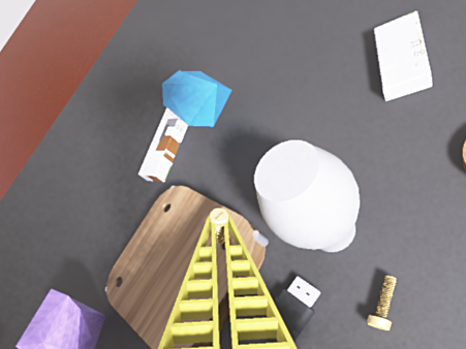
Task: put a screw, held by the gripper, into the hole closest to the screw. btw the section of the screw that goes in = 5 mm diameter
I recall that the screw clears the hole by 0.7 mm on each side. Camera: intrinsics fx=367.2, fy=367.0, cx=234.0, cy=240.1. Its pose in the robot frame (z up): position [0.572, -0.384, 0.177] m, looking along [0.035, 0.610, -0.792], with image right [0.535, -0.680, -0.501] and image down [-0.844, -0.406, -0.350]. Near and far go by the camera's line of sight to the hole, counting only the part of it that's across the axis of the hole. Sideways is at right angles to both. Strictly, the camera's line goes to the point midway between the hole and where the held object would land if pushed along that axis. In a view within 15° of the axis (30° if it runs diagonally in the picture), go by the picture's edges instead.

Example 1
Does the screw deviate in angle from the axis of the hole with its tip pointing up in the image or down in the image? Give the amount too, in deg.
down, 27°
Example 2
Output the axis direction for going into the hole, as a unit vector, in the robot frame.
[0.00, 0.00, -1.00]
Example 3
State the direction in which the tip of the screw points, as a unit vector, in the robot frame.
[-0.44, 0.29, -0.85]
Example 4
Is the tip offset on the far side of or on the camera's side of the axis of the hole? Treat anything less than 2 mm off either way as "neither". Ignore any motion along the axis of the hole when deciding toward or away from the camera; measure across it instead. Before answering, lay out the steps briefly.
Tip at (220, 240), hole at (225, 243)
Gap along the axis ≈ 5.0 mm
Pushed straight in, it lands at (225, 243)
Its miss has a component of 0.0 px towards the camera
Scale that way ≈ 1.39 px/mm
Offset = 0.0 / 1.39 = 0.0 mm
=> neither
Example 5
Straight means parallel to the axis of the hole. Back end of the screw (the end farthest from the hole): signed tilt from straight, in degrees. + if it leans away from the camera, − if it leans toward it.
-18°
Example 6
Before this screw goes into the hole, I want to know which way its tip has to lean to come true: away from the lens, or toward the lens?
Toward the lens
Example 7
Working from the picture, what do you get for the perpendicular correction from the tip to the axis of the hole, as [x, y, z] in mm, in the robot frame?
[0.0, 0.0, 0.0]
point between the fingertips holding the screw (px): (219, 218)
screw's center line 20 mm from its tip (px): (219, 218)
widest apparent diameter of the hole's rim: 11 px
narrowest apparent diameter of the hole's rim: 9 px
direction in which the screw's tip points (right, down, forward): [0.00, 0.55, 0.83]
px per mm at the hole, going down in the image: 1.8
